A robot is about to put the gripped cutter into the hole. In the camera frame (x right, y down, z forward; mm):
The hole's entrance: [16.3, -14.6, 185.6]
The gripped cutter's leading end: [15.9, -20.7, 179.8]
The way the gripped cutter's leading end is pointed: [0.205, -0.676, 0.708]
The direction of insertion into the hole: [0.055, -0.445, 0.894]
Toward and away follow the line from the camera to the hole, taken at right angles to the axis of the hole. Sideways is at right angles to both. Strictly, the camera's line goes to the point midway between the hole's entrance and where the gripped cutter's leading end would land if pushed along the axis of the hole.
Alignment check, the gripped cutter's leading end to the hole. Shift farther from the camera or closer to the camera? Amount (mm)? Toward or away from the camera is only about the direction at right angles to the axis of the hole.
8.1 mm farther
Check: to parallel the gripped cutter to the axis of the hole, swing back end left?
No
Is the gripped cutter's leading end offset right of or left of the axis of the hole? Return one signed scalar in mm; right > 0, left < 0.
0.6
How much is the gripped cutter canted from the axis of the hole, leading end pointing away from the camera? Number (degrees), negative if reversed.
-16
